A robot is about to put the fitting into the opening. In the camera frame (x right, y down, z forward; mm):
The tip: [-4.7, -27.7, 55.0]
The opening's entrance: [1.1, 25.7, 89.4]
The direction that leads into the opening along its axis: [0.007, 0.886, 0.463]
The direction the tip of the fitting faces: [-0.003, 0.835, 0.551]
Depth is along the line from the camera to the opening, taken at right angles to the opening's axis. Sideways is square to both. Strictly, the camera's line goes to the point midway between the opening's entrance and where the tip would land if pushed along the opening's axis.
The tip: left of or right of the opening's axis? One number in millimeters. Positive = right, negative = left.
-5.5
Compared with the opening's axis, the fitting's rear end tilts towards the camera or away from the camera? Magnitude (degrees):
towards, 5.9°
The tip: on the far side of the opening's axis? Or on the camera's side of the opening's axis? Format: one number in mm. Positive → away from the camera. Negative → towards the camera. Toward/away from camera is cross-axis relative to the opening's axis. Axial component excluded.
-5.6
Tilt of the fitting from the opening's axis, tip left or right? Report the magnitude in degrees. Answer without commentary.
left, 0.4°
